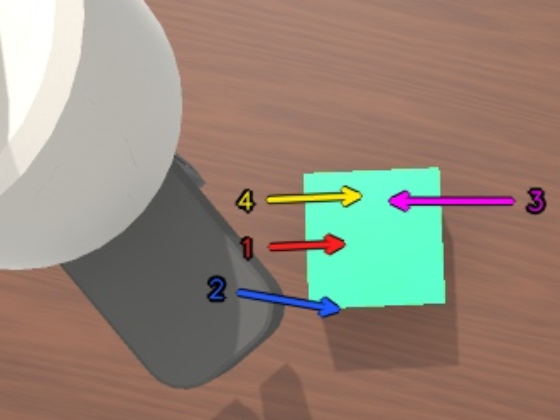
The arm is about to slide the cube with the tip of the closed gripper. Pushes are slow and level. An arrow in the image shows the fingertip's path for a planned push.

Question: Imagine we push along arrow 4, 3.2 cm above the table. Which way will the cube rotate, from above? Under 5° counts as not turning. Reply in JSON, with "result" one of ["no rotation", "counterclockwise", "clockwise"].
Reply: {"result": "clockwise"}
